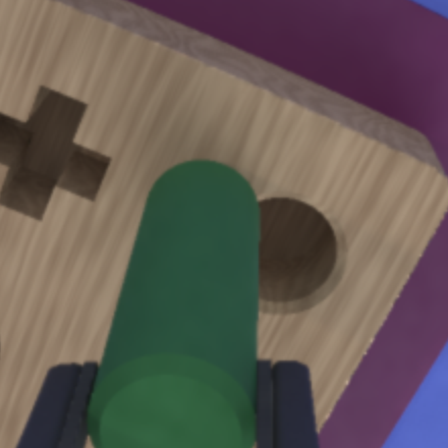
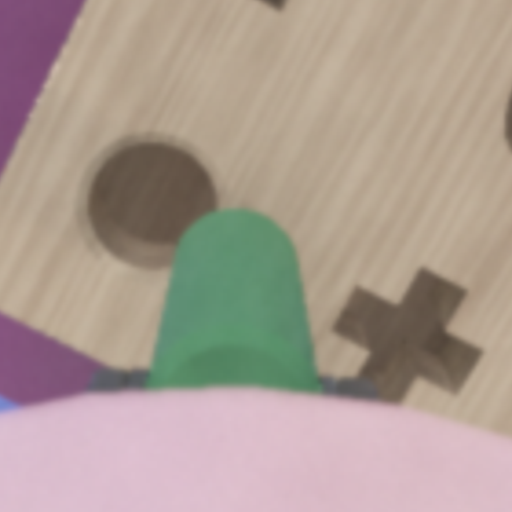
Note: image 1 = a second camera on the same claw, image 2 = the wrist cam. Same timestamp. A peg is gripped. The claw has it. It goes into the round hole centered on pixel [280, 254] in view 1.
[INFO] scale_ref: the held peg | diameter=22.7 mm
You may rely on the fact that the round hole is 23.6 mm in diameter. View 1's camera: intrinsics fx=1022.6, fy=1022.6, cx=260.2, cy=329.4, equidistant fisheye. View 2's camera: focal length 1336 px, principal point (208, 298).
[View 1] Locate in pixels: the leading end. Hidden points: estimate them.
(202, 210)
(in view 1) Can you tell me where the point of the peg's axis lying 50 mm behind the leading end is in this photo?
(185, 329)
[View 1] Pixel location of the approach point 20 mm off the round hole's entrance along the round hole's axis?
(281, 298)
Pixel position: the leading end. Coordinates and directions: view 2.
(235, 267)
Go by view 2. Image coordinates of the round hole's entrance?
(152, 209)
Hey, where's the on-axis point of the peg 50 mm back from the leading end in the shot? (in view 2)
(234, 348)
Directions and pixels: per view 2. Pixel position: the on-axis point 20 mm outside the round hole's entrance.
(144, 233)
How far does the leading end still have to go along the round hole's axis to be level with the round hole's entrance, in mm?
0 mm
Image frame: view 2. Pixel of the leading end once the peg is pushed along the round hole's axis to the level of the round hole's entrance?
(236, 267)
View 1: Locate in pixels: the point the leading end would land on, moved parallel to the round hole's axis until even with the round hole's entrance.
(202, 209)
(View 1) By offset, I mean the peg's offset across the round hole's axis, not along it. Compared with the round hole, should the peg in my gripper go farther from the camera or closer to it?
It should go farther from the camera.
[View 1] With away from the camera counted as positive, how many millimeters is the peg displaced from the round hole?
-9 mm
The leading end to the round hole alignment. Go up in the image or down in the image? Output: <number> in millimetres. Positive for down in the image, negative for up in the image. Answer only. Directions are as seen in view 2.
-11
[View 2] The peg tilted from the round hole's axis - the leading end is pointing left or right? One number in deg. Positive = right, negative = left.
0
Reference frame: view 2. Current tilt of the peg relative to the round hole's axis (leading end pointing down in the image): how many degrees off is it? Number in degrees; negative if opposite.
1
